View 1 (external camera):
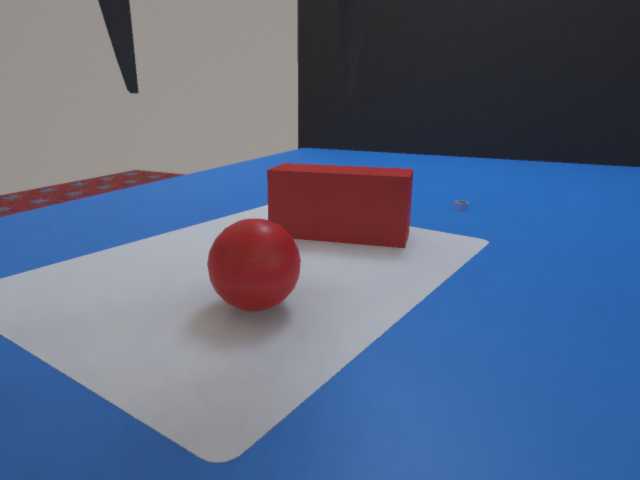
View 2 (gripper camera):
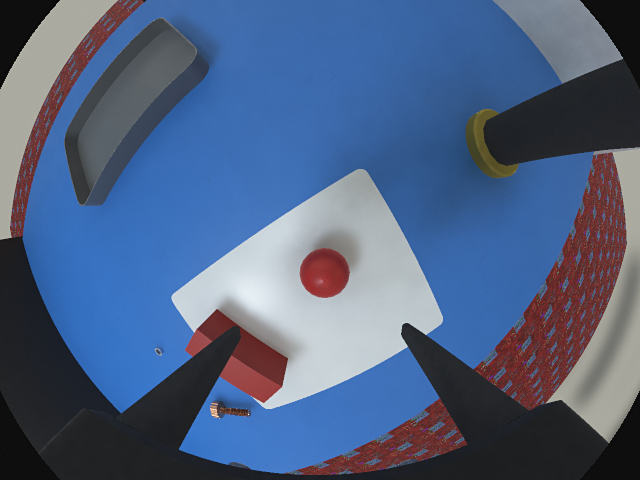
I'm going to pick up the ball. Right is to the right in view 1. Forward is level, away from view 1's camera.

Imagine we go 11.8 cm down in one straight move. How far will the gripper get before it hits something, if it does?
About 10.5 cm
